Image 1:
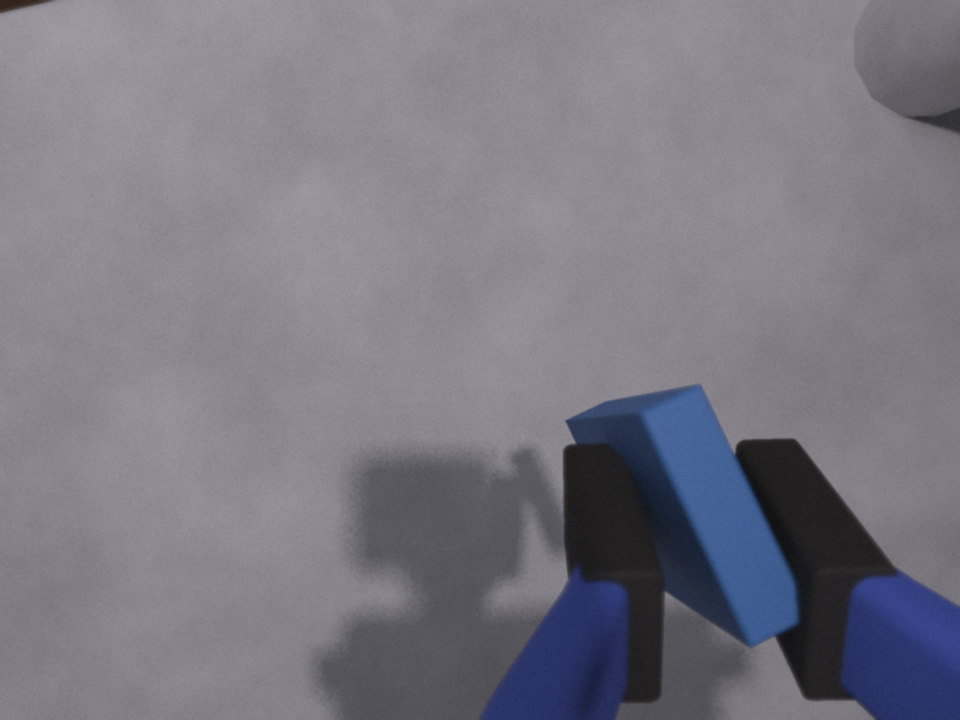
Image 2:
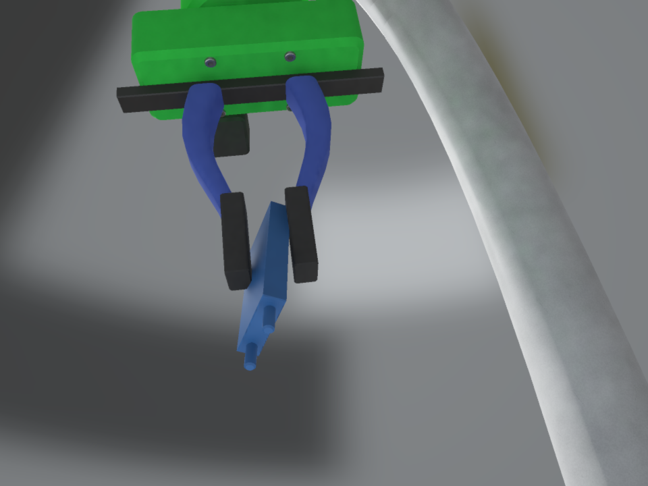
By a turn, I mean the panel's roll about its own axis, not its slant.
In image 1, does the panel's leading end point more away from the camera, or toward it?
away

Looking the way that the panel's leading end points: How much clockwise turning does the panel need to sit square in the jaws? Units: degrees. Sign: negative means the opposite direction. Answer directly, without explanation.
23.4

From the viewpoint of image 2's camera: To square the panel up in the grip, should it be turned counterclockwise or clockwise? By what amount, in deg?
23.4 degrees counterclockwise

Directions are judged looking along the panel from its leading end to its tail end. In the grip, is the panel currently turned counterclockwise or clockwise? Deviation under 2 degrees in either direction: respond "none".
clockwise

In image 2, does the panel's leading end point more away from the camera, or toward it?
toward
